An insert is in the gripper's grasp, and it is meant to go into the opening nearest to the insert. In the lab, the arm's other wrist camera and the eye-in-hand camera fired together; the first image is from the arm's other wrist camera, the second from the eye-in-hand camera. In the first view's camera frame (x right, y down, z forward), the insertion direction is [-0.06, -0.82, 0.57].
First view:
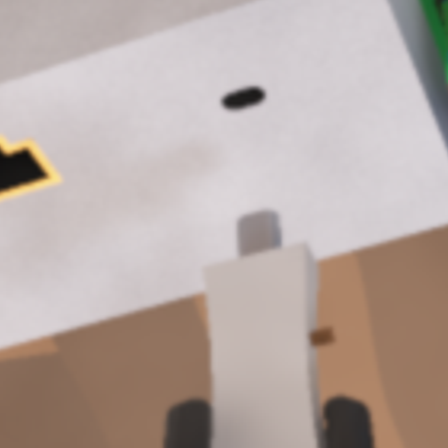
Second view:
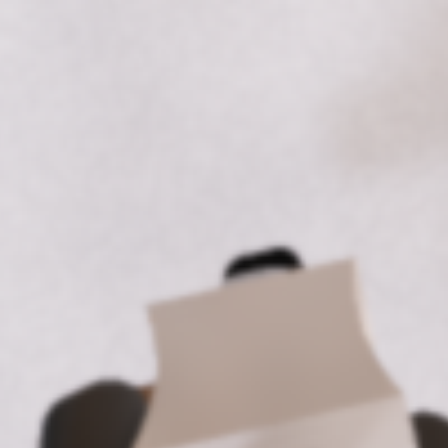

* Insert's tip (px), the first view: (258, 219)
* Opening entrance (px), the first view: (243, 98)
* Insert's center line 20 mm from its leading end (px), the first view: (264, 348)
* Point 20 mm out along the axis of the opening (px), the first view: (252, 214)
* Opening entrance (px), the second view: (263, 274)
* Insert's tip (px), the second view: (256, 295)
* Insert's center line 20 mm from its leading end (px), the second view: (266, 374)
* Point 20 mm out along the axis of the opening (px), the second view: (263, 342)
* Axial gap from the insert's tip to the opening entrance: 1.87 cm
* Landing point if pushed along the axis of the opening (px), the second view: (257, 237)
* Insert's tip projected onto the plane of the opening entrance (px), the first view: (249, 112)
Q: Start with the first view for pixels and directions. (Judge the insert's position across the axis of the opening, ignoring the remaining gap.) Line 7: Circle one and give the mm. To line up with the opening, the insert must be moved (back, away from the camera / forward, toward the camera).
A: Forward, toward the camera, 2.6 mm
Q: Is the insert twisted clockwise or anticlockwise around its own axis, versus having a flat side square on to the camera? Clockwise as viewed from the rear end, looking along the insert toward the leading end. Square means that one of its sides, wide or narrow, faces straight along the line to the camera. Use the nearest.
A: Anticlockwise
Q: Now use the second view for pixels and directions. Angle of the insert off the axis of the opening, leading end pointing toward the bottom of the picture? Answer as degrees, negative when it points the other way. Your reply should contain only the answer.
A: 0.4
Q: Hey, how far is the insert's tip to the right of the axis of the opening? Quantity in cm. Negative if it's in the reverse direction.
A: -0.05
